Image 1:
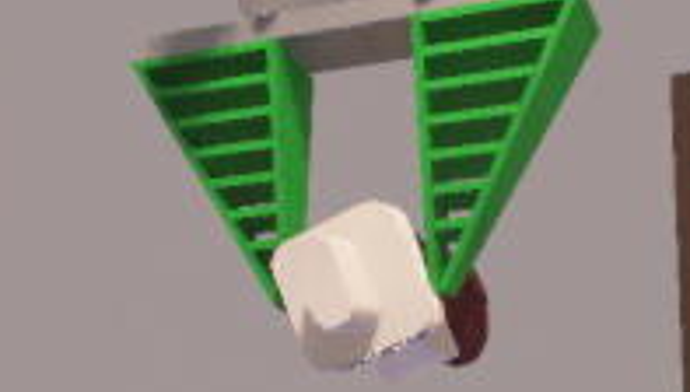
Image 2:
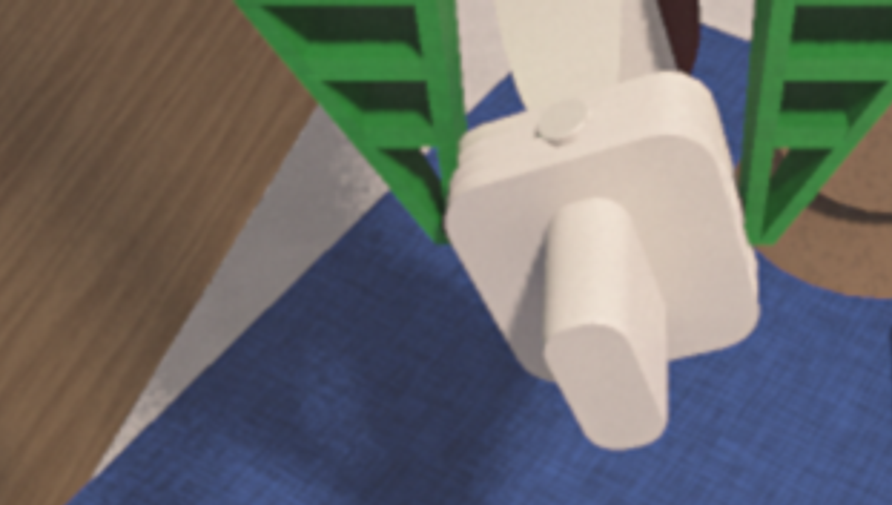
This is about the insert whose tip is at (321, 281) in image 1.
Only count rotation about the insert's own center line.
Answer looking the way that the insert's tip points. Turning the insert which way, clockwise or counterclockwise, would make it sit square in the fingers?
counterclockwise

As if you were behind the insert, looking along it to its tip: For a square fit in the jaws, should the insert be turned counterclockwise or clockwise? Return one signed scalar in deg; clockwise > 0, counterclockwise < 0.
-19

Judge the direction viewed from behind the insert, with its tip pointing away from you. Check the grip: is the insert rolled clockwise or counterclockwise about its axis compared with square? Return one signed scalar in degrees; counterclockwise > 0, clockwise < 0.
-19

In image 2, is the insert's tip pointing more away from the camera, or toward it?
toward
